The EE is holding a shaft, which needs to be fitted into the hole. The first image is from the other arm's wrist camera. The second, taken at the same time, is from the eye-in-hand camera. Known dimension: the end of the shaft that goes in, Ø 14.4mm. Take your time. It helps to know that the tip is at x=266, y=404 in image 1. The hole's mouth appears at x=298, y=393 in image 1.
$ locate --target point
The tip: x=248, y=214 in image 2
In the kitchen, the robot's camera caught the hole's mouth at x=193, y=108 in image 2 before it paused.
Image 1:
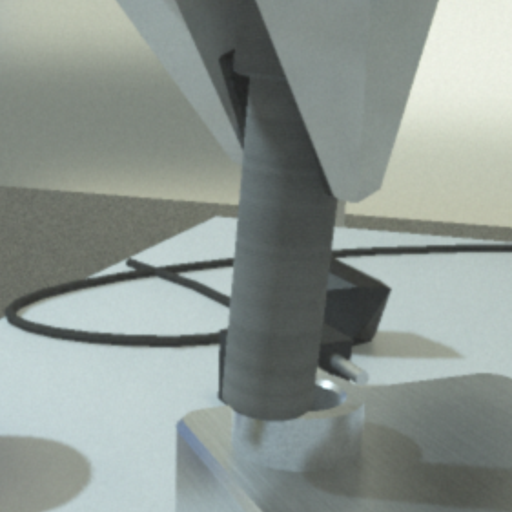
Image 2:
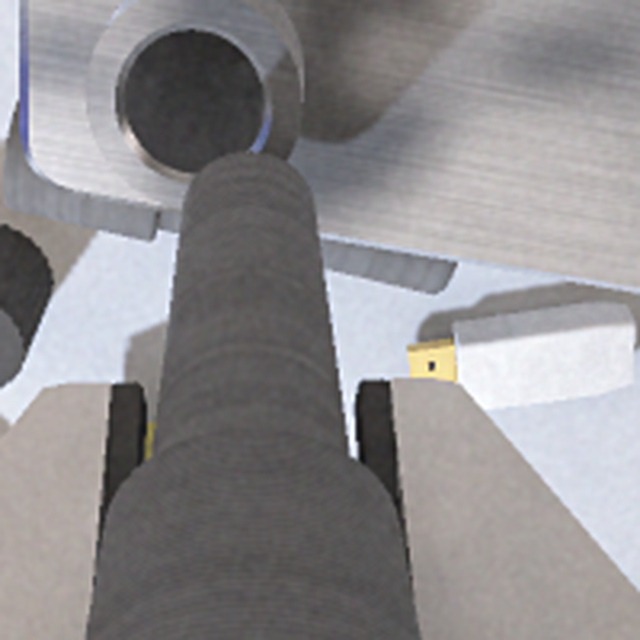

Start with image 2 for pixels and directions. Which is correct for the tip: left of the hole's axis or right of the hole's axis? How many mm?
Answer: right, 7.7 mm
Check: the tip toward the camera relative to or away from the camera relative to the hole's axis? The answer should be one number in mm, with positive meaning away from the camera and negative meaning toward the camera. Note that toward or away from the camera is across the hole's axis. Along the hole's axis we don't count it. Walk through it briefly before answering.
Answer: Image 2: tip at x=248, y=214, hole at x=193, y=108
Image 1: tip at x=266, y=404, hole at x=298, y=393
Let g be the gap along the axis, d the offset away from image 2's camera, and s the offset to the right in image 2
s ≈ 7.7 mm
In image 2 it looks 8.4 mm out along the axis: 0.36 g + 0.93 d - 0.1 s = 8.4
In image 1 it looks -2.1 mm out along the axis: 0.93 g - 0.16 d - 0.33 s = -2.1
Solving: g = 2.0 mm, d = 9.1 mm
So: 9.1
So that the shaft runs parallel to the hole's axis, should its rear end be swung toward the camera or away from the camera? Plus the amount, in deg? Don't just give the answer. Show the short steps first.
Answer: Tip at x=248, y=214
50 mm back along its center line: x=251, y=534
If it were straight, that would be at x=207, y=550
The difference has a component of 22.4 px toward the camera
At about 10.45 px/mm, that's 22.4 / 10.45 = 2.1 mm
Its rear end leans asin(2.1 / 50) = 2° that way, so its tip points away from the camera
So: away, 2 degrees
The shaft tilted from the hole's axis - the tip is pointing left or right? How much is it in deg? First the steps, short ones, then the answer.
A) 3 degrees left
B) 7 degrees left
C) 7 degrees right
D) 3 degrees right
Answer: Tip at x=248, y=214
50 mm back along its center line: x=251, y=534
If it were straight, that would be at x=207, y=550
The difference has a component of 38.4 px right
At about 14.92 px/mm, that's 38.4 / 14.92 = 2.6 mm
Its rear end leans asin(2.6 / 50) = 3° that way, so its tip points left
So: A
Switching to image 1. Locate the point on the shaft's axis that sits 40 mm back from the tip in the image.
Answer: x=293, y=152
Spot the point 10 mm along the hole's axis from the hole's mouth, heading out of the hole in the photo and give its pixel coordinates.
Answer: x=301, y=337
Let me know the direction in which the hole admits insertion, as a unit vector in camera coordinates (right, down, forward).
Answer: [-0.01, 0.96, 0.29]
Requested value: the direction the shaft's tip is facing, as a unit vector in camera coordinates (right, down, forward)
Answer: [-0.06, 0.94, 0.33]
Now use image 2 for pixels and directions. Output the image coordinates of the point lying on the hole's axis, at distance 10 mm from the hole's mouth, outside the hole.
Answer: x=182, y=147
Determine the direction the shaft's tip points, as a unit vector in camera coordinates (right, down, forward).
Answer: [0.02, -0.65, 0.76]
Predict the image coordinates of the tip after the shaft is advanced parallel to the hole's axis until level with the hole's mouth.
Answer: x=249, y=205
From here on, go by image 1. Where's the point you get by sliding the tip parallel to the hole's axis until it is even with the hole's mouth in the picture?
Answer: x=266, y=416
